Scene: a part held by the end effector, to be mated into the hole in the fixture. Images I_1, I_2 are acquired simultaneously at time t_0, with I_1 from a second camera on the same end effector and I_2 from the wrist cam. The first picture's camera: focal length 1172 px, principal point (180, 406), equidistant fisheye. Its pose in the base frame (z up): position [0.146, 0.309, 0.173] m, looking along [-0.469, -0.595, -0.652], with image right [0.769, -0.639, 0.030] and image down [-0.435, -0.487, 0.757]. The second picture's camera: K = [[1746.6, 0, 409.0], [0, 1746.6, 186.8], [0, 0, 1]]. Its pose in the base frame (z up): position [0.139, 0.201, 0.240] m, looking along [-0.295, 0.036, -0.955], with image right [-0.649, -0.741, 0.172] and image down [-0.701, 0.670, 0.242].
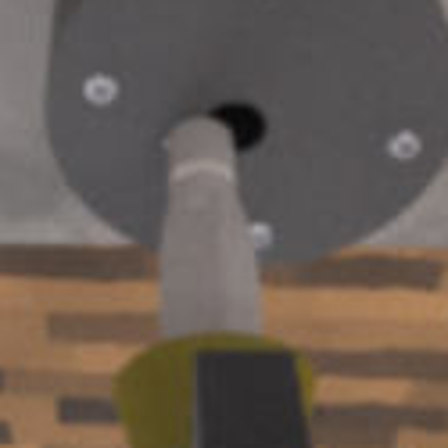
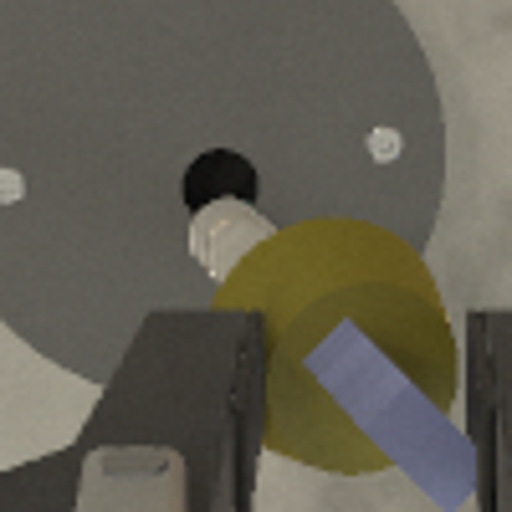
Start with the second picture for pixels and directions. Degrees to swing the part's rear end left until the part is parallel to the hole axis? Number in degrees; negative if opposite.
9
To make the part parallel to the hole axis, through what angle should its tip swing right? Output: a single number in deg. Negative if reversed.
9
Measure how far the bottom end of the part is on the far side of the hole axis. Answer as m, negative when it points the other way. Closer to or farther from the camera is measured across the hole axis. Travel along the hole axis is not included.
0.0051
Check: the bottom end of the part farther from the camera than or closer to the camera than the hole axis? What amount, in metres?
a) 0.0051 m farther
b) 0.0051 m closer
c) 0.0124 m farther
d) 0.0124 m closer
a
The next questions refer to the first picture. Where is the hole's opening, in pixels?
(234, 127)
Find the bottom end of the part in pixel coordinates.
(199, 139)
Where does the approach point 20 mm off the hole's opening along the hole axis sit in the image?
(244, 216)
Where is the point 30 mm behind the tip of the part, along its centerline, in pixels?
(210, 310)
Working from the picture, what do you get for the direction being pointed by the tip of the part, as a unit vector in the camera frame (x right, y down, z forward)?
[-0.04, -0.85, 0.52]
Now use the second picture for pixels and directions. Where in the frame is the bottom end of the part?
(225, 233)
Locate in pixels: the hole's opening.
(220, 186)
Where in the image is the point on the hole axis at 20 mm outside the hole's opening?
(233, 230)
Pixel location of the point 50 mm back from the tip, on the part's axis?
(351, 365)
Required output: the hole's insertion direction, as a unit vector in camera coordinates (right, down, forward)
[-0.17, -0.24, 0.95]
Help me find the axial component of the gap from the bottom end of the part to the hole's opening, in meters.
0.0027 m
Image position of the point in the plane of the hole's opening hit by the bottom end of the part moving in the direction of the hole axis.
(224, 228)
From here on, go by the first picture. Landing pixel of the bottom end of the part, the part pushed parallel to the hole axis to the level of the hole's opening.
(198, 129)
